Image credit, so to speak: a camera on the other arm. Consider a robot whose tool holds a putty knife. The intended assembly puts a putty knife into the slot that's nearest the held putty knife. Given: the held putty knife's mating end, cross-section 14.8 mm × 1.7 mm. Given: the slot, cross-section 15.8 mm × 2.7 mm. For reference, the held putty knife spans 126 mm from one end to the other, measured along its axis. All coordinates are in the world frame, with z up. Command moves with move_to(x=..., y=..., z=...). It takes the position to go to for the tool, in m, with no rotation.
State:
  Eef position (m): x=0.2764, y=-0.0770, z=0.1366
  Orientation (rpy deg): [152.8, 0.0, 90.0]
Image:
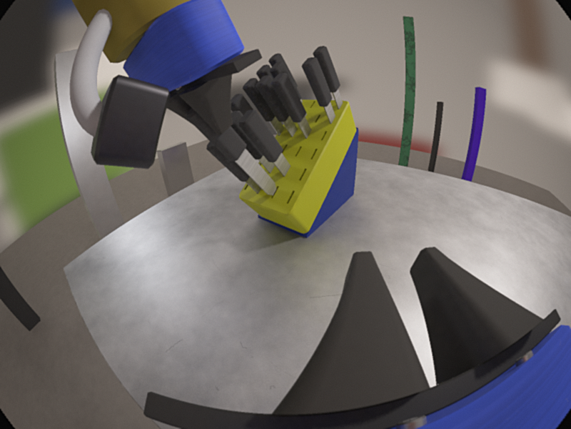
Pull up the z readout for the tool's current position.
0.1366 m
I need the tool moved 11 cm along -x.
move_to(x=0.1664, y=-0.0770, z=0.1366)
